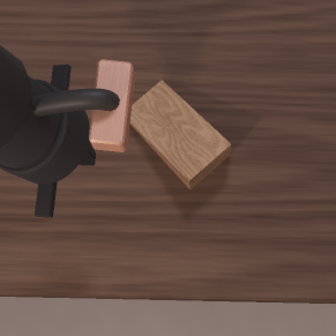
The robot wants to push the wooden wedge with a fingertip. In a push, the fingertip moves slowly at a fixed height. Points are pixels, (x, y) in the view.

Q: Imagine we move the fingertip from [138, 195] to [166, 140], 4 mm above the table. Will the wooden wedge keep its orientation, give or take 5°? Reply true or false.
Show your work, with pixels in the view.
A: In the view, it goes mostly up.
The center of mass is at [185, 141].
The push's line passes left of the center of mass.
Pushing up, left of the center of mass, turns it clockwise.
Answer: false
